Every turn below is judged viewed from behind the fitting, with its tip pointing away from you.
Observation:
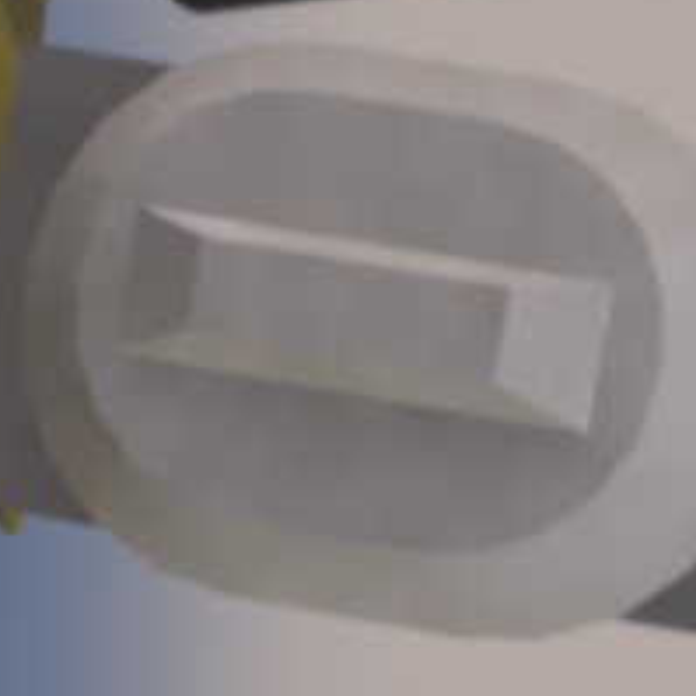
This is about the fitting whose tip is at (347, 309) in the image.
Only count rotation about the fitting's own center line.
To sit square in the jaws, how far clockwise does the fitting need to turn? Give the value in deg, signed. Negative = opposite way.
+15.9
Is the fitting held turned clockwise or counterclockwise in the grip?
Counterclockwise
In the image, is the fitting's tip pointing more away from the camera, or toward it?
Toward
